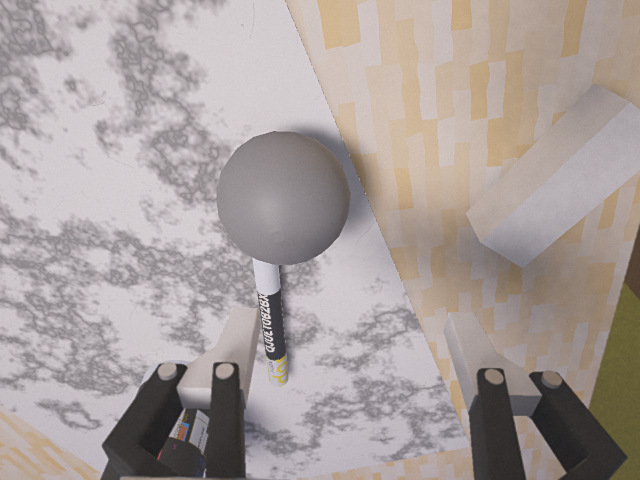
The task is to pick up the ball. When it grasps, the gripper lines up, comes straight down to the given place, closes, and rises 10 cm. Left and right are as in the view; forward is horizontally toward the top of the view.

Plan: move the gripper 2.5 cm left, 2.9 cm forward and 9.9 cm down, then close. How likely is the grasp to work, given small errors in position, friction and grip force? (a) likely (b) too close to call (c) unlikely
c

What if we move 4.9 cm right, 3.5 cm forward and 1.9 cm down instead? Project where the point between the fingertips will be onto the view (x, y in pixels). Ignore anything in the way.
(512, 198)

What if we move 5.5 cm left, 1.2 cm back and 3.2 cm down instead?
(211, 280)

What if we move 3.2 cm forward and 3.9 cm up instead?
(368, 352)

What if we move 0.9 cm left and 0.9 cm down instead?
(325, 299)

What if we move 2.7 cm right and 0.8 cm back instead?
(432, 338)

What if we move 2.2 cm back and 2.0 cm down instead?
(347, 322)

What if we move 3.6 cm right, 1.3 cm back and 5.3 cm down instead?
(428, 253)

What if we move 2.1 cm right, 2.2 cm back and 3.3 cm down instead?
(396, 300)
